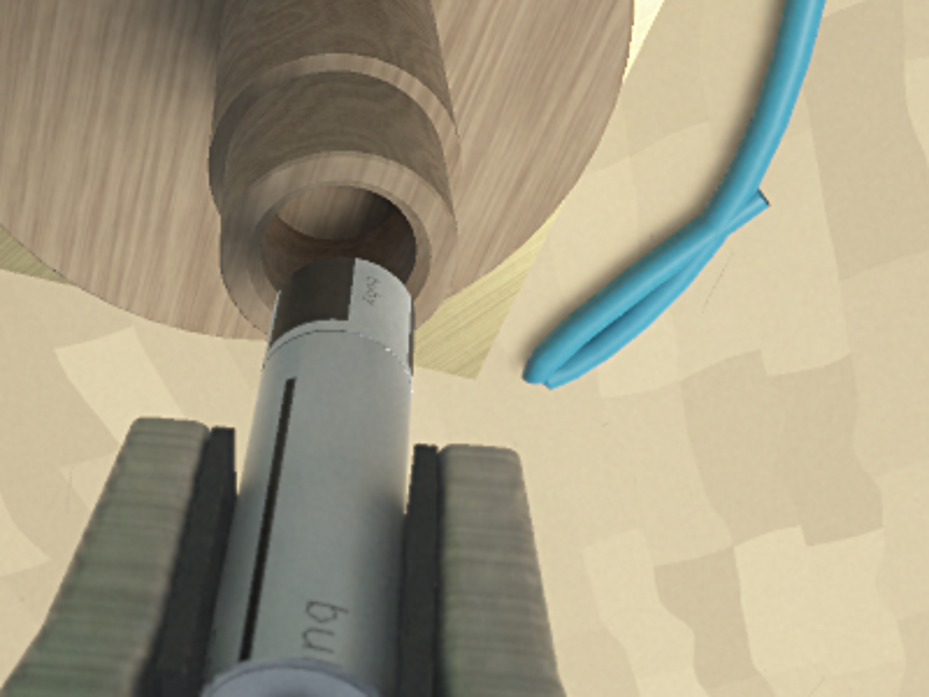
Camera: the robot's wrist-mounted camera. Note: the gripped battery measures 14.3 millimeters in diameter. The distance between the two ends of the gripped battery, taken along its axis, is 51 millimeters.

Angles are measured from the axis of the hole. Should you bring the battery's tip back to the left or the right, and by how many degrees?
The left, 5.8°
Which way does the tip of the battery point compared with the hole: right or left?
Right
